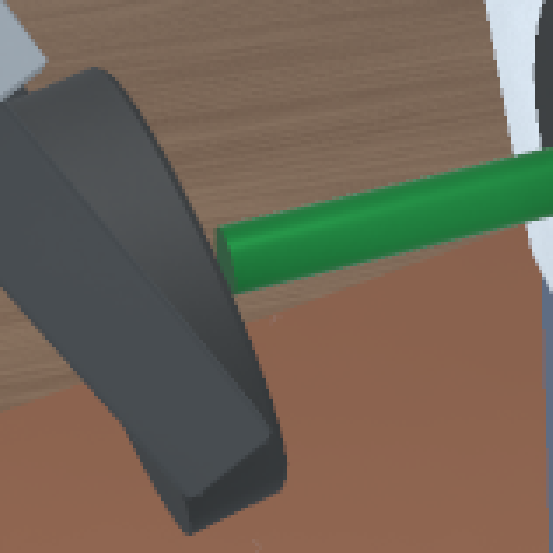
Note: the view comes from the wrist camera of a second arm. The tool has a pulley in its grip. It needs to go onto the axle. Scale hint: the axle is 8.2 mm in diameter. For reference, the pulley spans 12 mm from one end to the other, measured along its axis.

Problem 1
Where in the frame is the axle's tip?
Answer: (225,260)
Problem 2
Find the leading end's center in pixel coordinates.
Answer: (190,275)
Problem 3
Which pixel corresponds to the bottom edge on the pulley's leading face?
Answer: (283,487)
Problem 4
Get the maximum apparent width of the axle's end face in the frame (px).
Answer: 71
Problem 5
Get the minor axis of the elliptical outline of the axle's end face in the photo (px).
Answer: 14
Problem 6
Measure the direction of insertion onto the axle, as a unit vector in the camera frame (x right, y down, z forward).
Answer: [0.93, -0.20, 0.31]
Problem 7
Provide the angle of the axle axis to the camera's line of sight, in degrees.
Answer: 78.5
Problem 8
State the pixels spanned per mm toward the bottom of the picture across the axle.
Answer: 8.7
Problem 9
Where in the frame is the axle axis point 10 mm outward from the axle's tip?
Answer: (140,281)
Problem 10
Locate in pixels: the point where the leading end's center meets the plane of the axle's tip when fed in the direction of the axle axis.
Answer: (244,262)
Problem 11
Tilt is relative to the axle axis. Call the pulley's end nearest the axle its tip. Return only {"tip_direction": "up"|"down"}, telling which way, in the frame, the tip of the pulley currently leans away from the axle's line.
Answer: {"tip_direction": "up"}
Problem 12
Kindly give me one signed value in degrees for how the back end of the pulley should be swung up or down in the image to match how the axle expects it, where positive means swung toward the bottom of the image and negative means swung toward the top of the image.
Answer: -10.7°
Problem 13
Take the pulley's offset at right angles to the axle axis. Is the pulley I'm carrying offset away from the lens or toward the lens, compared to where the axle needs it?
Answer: It's offset toward the lens.
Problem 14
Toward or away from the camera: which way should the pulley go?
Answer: Away from the camera
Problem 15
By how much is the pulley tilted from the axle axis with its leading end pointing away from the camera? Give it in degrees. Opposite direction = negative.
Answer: -3.1
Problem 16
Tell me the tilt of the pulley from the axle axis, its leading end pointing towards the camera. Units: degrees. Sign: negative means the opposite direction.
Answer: +3.1
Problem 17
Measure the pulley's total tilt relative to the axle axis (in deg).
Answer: 11.1
